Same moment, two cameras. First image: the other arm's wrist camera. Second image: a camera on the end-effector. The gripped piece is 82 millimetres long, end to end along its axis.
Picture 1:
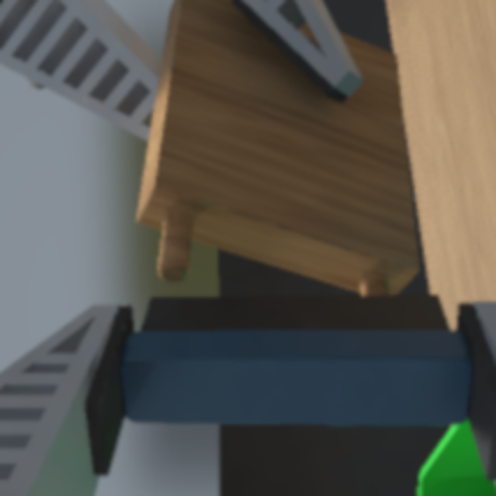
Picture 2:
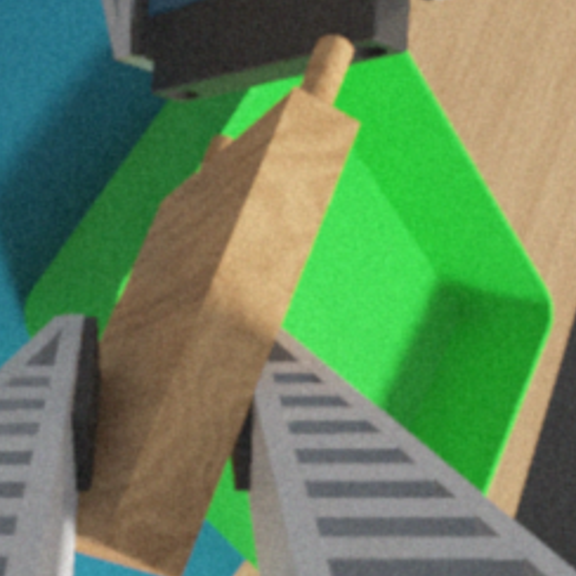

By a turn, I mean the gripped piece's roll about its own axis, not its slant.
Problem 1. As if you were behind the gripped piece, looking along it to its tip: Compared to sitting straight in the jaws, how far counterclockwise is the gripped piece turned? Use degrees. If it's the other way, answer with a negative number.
-21.5
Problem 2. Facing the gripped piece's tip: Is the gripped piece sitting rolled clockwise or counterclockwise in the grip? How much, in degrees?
21.5 deg counterclockwise
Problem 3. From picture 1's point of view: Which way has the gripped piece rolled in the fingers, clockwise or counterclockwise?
counterclockwise
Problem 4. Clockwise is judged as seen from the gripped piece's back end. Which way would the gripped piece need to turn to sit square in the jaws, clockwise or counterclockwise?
counterclockwise
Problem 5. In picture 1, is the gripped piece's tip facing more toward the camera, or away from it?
toward
